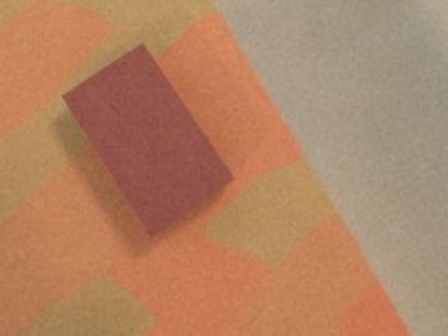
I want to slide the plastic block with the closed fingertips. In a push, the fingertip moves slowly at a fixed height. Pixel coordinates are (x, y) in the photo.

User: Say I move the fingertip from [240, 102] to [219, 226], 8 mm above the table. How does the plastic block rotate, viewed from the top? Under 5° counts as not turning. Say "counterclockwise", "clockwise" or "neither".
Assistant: clockwise
